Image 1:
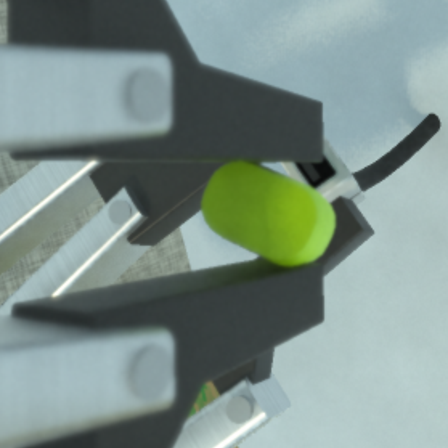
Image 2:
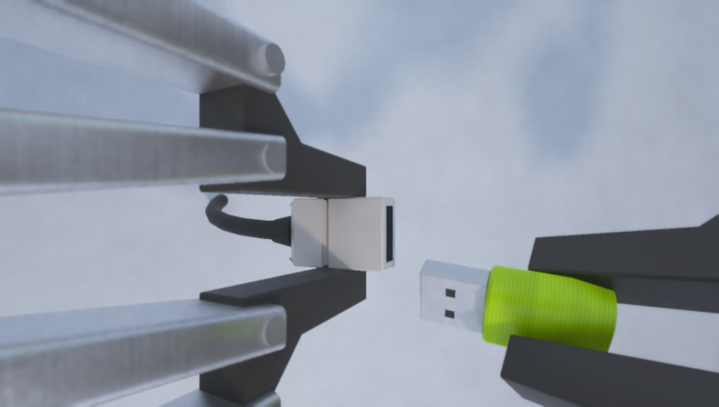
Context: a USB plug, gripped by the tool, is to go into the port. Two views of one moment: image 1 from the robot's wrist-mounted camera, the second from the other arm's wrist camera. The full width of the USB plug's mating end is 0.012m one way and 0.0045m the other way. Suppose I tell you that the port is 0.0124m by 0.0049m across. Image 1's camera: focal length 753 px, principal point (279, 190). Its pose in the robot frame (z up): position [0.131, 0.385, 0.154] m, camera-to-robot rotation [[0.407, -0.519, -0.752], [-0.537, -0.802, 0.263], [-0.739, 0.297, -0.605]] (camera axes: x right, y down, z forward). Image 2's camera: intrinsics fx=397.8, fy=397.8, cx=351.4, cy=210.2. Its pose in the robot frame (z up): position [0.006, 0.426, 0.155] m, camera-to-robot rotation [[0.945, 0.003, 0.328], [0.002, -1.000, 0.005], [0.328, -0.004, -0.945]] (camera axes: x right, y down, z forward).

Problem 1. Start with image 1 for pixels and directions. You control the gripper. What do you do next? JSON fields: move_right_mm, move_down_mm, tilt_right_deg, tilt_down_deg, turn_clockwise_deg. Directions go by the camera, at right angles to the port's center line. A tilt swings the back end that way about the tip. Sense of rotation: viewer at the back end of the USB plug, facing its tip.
{"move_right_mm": 0.5, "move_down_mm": -12.7, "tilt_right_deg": -5, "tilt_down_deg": -6, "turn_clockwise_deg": 31}

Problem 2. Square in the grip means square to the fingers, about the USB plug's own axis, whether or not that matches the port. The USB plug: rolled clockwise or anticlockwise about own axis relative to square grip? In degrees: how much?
24 degrees clockwise
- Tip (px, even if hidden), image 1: (290, 220)
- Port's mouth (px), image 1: (304, 152)
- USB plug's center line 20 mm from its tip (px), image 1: (272, 214)
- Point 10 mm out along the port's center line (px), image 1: (292, 137)
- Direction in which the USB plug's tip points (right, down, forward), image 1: [0.13, 0.08, 0.99]
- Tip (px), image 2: (423, 289)
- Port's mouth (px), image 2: (389, 233)
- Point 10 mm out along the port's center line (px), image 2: (434, 234)
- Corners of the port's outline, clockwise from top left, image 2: (385, 205), (392, 205), (392, 260), (385, 262)
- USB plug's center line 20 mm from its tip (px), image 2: (534, 313)
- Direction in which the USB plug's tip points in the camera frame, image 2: [-0.91, -0.13, 0.39]
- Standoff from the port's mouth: 9.4 mm
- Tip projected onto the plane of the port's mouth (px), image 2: (377, 285)
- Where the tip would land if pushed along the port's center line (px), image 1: (302, 228)
